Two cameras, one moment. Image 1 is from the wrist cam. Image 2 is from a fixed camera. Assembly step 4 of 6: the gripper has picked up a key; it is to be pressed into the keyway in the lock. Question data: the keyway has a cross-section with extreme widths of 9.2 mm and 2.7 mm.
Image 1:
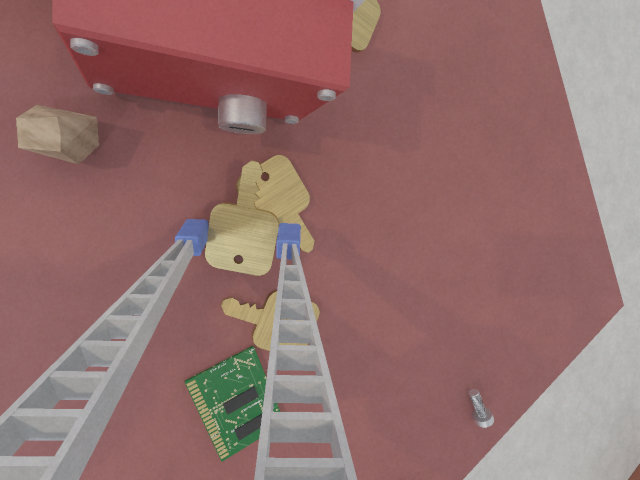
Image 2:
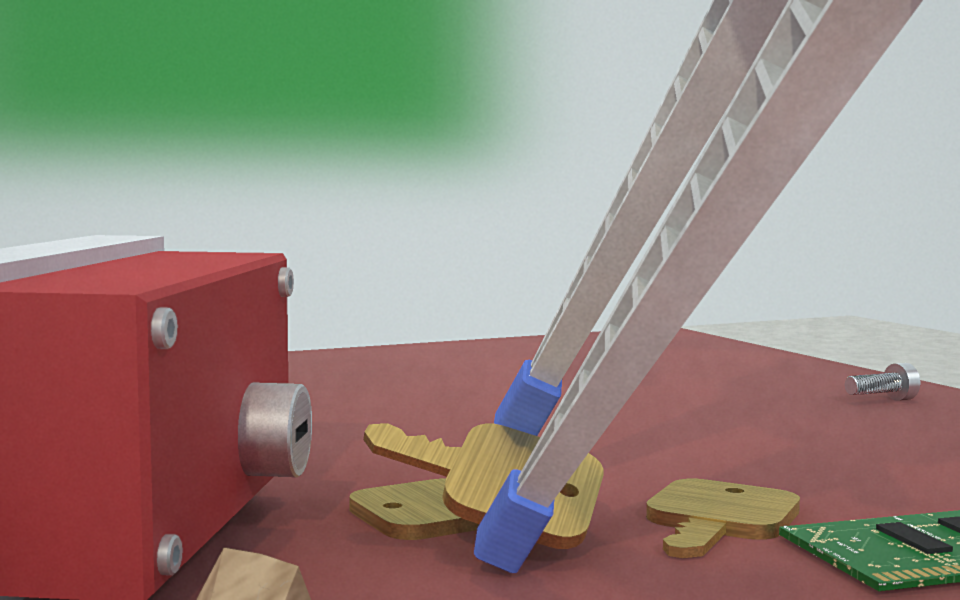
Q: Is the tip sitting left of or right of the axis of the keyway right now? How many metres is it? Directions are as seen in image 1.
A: 0.0053 m right
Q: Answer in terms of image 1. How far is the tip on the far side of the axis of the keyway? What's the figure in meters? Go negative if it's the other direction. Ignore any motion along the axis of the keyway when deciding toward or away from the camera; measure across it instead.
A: 0.0024
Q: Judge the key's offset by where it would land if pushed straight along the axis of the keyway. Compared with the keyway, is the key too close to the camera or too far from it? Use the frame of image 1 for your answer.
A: Too far
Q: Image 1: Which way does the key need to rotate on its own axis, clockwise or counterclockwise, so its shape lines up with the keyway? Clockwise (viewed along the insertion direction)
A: Clockwise
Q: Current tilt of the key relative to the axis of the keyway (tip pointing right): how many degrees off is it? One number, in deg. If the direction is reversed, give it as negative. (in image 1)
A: 7
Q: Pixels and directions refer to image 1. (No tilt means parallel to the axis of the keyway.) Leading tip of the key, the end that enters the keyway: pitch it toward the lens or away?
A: Away
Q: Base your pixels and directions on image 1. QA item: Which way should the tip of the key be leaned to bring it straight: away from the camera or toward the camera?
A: The tip should be leaned 14° away from the camera.
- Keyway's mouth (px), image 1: [242, 128]
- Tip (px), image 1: [255, 161]
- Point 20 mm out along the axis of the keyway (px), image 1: [240, 183]
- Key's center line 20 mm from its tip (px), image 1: [247, 211]
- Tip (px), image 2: [366, 432]
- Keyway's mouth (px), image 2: [301, 430]
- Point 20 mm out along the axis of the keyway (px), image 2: [406, 434]
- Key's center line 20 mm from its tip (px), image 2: [465, 463]
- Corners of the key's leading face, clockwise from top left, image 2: [369, 424], [367, 432], [363, 439], [364, 431]
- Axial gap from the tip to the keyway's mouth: 0.0112 m
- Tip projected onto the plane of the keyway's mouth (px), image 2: [308, 430]
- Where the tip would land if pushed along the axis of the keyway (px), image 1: [256, 131]
